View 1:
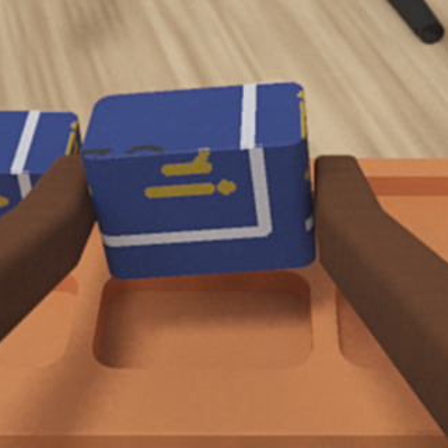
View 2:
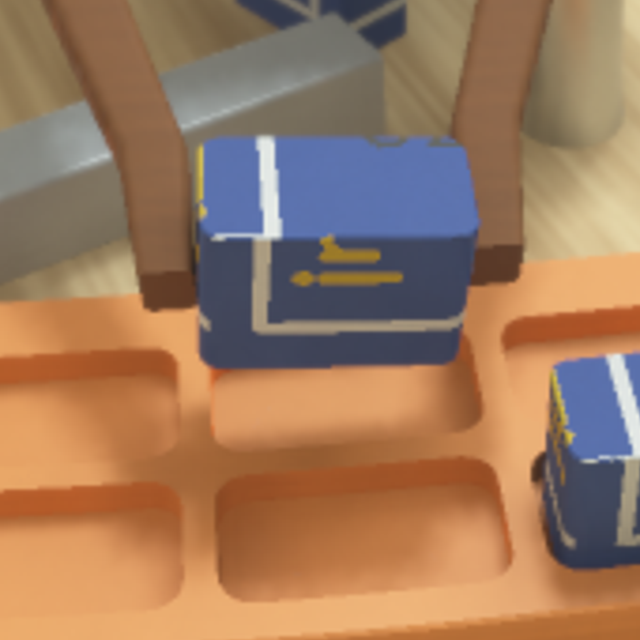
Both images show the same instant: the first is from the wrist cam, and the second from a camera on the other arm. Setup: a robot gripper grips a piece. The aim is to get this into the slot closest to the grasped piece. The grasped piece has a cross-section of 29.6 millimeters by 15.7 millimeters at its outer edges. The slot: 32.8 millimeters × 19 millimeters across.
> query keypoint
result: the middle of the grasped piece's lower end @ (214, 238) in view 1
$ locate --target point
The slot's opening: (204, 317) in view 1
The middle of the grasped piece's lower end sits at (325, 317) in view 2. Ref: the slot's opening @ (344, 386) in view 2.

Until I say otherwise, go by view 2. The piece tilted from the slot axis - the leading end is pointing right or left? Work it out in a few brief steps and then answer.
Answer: Leading end at (325, 317)
20 mm back along its center line: (335, 193)
If it were straight, that would be at (317, 182)
The difference has a component of 17.8 px right
At about 9.29 px/mm, that's 17.8 / 9.29 = 1.9 mm
Its top leans asin(1.9 / 20) = 5° that way, so its leading end points left
So: Left
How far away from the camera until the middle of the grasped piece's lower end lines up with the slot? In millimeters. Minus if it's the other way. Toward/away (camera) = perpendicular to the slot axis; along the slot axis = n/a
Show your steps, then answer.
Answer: View 2: leading end at (325, 317), slot at (344, 386)
View 1: leading end at (214, 238), slot at (204, 317)
Let g be the gap along the axis, d the offset away from view 2's camera, and s the offset to the right in view 2
s ≈ -1.7 mm
In view 2 it looks 8.0 mm out along the axis: 0.7 g + 0.71 d = 8.0
In view 1 it looks 11.1 mm out along the axis: 0.65 g - 0.76 d + 0.11 s = 11.1
Solving: g = 14.2 mm, d = -2.7 mm
So: 2.7
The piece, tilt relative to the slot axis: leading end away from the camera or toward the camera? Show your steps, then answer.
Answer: If it were straight, the piece would be seen about 47° from end-on
It's seen about 42° from end-on
Its top leans 47 - 42 = 5° toward the camera, so its leading end points away from the camera
So: Away
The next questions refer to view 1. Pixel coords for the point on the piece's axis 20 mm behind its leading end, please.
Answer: (196, 124)
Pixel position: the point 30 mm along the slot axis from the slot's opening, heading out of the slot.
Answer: (195, 169)
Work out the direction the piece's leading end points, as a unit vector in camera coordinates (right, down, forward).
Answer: [0.09, 0.85, 0.53]
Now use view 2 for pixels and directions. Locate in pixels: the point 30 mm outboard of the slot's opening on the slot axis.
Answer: (334, 196)
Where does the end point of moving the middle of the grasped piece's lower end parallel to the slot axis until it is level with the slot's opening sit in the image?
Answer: (330, 402)
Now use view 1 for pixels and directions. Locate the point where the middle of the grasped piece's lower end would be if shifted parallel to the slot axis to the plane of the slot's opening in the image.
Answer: (217, 303)
